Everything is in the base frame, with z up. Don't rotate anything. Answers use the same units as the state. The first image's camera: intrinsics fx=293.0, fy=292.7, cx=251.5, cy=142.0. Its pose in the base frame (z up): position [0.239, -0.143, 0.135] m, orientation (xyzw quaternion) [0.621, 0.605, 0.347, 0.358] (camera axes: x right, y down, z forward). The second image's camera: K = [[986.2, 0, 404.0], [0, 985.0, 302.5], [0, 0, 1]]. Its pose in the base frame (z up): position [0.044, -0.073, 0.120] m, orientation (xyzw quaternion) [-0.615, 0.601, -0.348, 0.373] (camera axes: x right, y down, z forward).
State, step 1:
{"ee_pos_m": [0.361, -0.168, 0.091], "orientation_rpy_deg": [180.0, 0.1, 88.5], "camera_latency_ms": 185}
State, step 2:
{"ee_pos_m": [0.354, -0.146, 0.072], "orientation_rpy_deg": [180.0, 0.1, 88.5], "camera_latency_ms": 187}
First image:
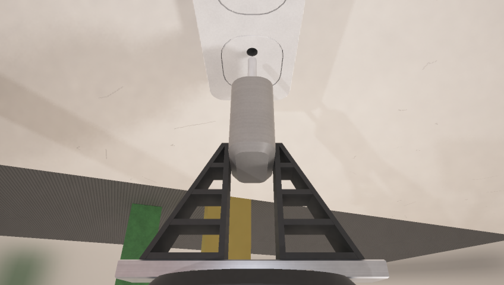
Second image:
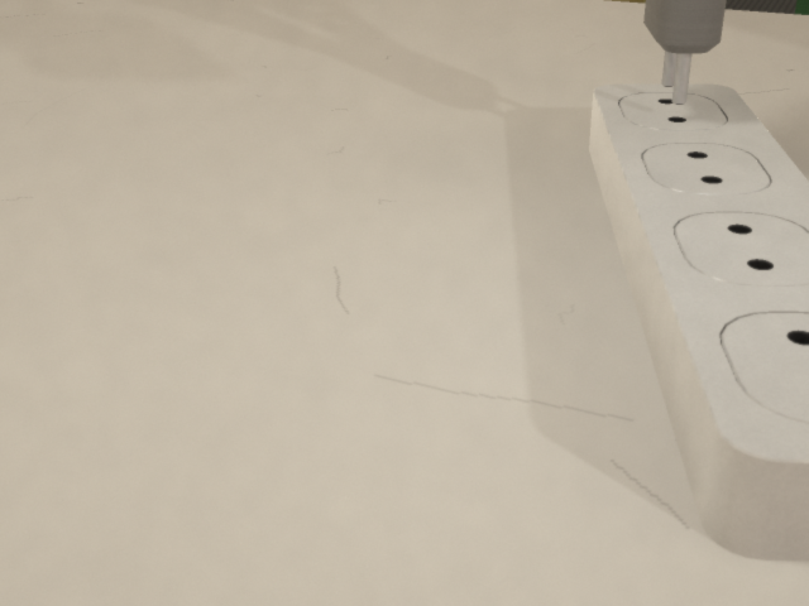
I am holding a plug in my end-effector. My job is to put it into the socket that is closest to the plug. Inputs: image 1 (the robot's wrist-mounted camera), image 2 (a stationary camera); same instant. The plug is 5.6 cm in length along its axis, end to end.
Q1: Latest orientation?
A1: [180.0, 0.1, 88.5]

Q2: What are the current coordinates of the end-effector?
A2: [0.354, -0.146, 0.072]
